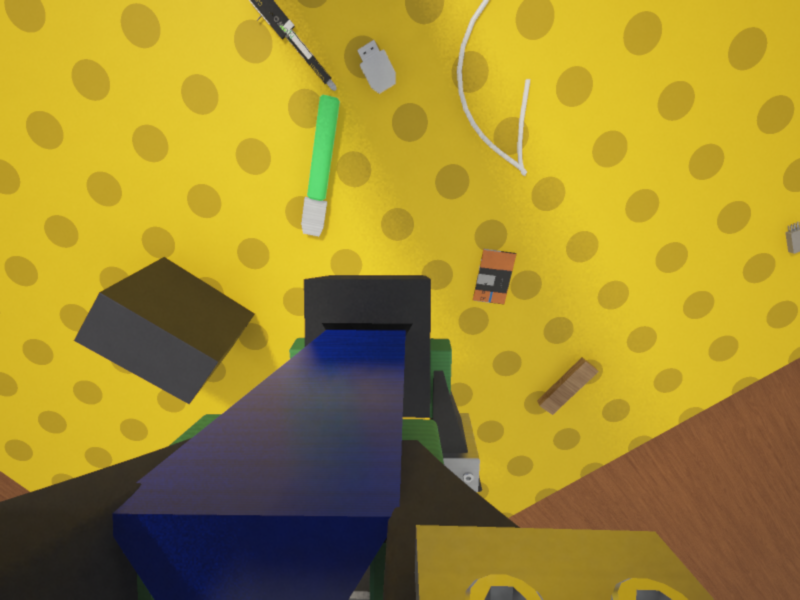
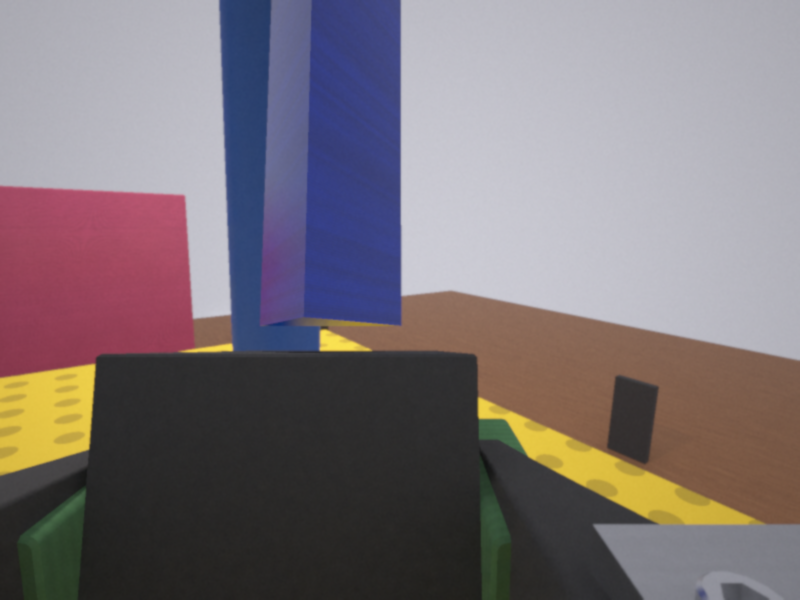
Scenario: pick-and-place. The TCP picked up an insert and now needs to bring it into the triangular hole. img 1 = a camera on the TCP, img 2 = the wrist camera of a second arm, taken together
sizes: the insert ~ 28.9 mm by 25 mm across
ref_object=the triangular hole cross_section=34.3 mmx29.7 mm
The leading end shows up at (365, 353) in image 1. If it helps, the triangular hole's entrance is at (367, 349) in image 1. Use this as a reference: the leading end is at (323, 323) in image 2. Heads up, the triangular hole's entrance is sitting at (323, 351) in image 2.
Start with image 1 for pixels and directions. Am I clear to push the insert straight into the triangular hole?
Yes. It's lined up and straight, so slide it straight in.
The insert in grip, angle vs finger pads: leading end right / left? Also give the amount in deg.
right, 1 degree
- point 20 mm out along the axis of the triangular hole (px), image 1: (361, 361)
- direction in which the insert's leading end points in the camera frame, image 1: [0.02, -0.08, 1.00]
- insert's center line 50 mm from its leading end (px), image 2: (328, 71)
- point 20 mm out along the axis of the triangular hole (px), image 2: (325, 245)
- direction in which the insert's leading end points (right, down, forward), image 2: [0.00, 0.99, -0.11]
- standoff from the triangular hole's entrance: 5.2 mm
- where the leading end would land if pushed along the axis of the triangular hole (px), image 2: (322, 351)
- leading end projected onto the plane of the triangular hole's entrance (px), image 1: (367, 350)
